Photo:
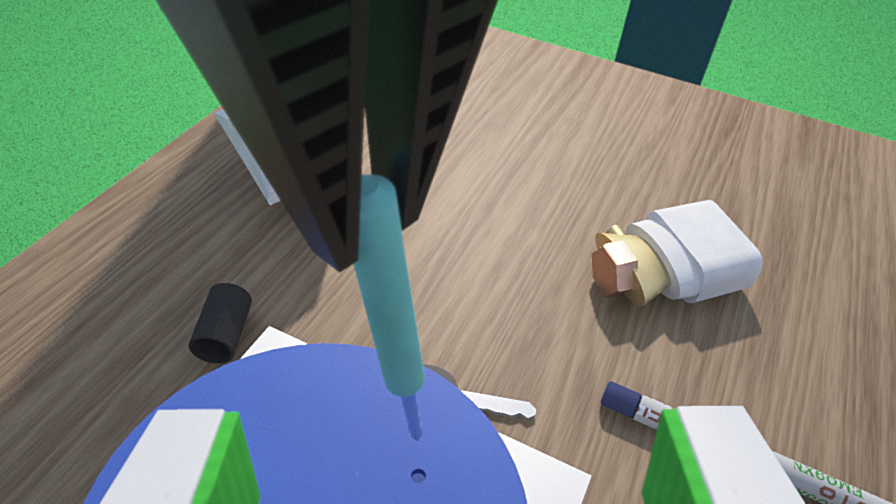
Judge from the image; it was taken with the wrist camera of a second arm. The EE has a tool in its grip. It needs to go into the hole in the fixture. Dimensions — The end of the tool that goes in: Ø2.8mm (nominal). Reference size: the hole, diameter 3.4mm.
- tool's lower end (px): (417, 440)
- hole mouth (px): (418, 475)
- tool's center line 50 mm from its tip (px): (390, 310)
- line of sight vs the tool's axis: 23 degrees
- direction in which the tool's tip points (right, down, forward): [0.04, 0.61, 0.79]
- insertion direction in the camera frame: [-0.07, 0.70, 0.72]
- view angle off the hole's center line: 26 degrees
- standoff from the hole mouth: 13.3 mm
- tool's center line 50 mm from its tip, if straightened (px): (427, 281)
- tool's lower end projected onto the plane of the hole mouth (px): (415, 469)

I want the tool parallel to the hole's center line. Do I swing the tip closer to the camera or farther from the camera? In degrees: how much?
closer, 7 degrees

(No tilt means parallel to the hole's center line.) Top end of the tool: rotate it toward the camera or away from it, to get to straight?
Away

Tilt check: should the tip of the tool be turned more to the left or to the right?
left

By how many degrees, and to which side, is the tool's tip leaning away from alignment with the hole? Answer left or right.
6 degrees, right

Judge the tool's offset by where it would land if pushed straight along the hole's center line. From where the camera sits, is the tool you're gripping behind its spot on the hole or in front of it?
Behind

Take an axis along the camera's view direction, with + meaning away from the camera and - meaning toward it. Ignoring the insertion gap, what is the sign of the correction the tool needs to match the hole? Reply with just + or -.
-
